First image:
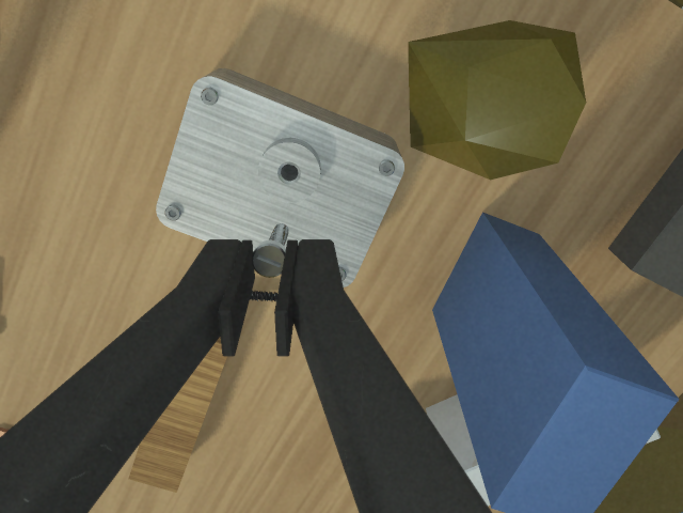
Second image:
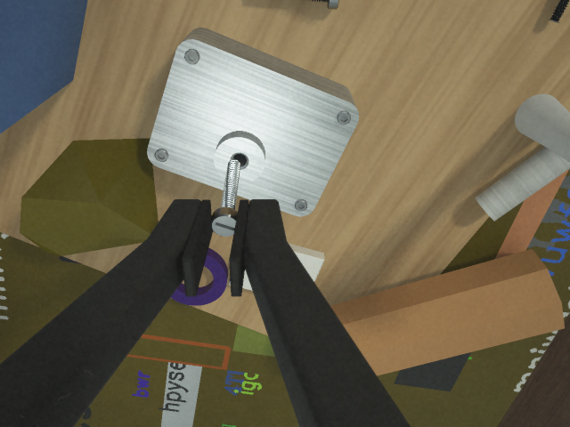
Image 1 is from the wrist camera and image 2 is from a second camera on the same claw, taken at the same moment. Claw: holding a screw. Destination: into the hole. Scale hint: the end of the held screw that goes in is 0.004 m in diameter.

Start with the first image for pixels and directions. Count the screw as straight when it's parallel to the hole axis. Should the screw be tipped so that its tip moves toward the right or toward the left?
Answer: Its tip should move toward the left.

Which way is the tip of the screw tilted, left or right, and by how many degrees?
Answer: Right, 2 degrees

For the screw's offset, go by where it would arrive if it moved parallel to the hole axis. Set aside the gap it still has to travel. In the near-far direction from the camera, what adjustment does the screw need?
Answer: Move it nearer the camera.

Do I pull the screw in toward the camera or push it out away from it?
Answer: Pull it in toward the camera, 9 mm.

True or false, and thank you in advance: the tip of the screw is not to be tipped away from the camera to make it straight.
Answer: True
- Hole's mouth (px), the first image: (289, 173)
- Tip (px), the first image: (281, 230)
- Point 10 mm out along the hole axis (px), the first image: (286, 183)
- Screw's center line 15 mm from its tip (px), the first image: (275, 244)
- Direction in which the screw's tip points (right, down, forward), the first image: [0.00, -0.26, 0.97]
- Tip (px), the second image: (234, 164)
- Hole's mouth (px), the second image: (239, 161)
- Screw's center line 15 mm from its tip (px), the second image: (230, 193)
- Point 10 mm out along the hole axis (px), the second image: (237, 173)
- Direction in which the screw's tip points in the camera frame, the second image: [0.00, -0.62, 0.78]
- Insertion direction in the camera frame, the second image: [0.00, -0.50, 0.87]
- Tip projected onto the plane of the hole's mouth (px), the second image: (239, 137)
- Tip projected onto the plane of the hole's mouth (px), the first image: (288, 203)
